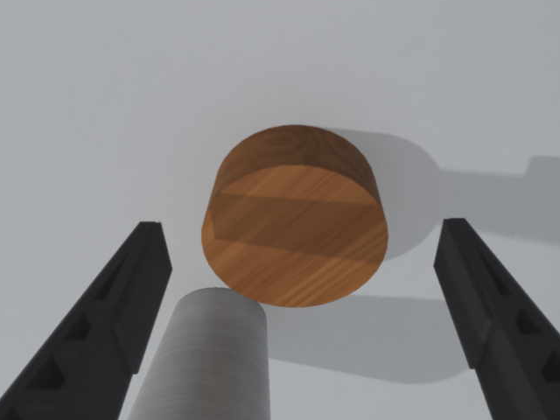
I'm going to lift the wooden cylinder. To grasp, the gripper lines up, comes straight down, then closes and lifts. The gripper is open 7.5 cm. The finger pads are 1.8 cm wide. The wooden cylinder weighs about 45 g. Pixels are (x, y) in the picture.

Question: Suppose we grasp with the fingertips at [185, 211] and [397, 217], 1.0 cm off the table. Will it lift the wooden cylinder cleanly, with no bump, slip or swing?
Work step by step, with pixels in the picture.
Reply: Way in: clear.
The fingers overlap it by 1.6 cm from their tips.
Width at the pads: 5.9 cm
Once gripped, the pads press on it head-on.
Weight: about 45 g
Center of mass: [295, 220], 0.0 cm horizontally from the middle of where it's gripped
The pads can hold that.
Answer: Yes
